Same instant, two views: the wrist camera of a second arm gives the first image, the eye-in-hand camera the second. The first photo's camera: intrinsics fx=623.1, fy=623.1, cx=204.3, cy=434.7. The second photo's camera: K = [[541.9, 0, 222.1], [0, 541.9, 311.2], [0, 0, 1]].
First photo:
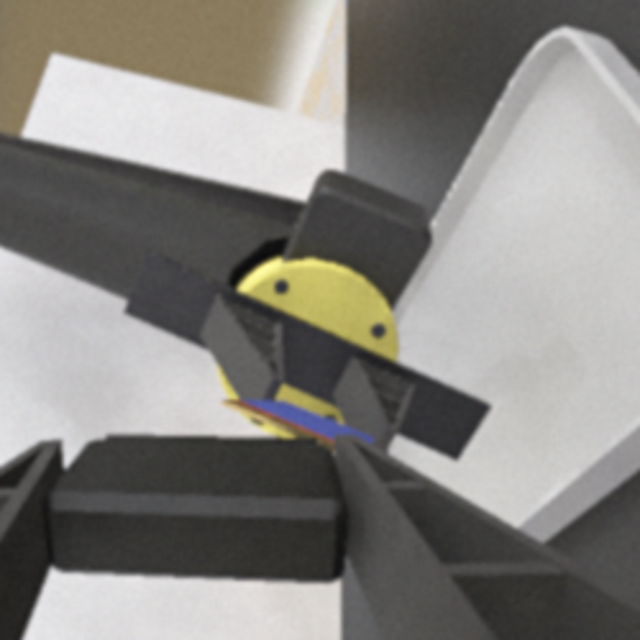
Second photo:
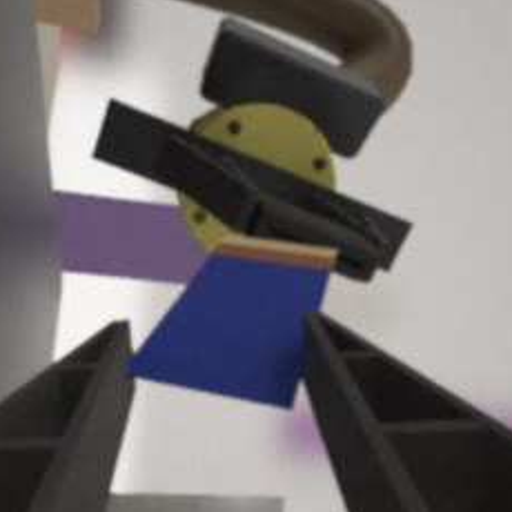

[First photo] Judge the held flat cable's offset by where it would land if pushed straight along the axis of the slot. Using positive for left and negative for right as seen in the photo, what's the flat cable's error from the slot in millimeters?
-11.0 mm

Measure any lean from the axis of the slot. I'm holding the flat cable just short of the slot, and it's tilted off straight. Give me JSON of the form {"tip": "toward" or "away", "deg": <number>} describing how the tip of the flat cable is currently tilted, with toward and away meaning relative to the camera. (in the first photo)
{"tip": "toward", "deg": 15}

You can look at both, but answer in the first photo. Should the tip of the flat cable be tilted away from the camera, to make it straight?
Yes

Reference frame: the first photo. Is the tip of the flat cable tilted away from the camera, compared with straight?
No

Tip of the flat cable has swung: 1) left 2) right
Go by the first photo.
1

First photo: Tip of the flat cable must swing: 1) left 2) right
2
